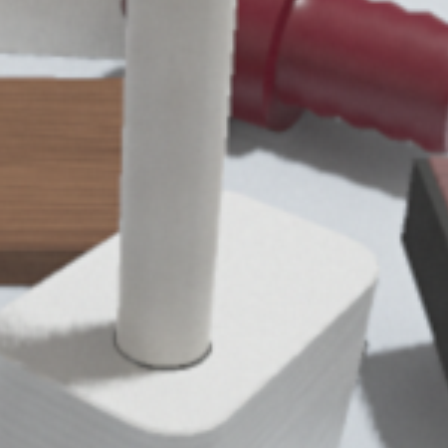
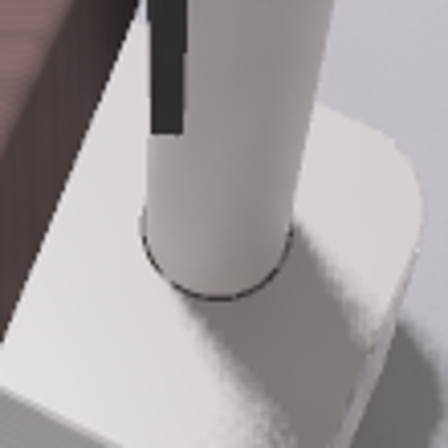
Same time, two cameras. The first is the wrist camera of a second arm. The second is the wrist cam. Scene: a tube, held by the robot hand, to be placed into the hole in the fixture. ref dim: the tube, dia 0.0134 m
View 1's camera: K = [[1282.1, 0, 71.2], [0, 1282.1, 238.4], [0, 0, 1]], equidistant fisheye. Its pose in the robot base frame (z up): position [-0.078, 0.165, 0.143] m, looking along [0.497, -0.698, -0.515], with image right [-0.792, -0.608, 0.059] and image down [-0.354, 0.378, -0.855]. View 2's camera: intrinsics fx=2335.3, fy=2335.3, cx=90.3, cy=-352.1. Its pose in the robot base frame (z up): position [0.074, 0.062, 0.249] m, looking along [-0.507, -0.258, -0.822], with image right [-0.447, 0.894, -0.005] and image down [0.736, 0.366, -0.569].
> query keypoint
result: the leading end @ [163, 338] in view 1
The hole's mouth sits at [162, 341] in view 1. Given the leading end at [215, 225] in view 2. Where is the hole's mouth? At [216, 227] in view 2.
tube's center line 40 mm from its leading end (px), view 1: [177, 78]
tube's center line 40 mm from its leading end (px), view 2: [234, 65]
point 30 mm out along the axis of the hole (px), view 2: [230, 96]
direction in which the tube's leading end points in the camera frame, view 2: [0.01, 0.53, 0.85]
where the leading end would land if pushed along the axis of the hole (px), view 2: [215, 226]
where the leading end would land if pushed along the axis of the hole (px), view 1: [162, 341]
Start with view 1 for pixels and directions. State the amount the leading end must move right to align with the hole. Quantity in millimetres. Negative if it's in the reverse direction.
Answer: 0.0
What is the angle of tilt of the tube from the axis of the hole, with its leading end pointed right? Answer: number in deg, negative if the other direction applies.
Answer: 2.9
